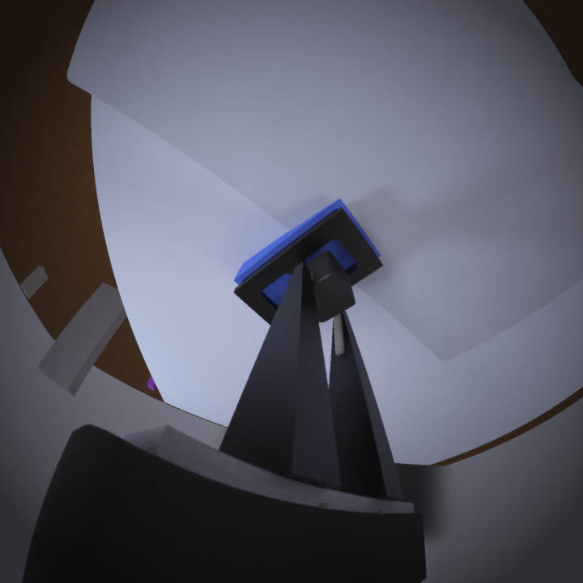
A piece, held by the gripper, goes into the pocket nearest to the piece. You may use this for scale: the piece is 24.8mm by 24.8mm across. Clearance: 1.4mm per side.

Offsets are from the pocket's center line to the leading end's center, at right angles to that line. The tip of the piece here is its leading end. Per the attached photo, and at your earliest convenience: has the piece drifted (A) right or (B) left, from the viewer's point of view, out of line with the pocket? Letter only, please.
B
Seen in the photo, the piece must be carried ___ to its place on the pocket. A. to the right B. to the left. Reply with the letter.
A
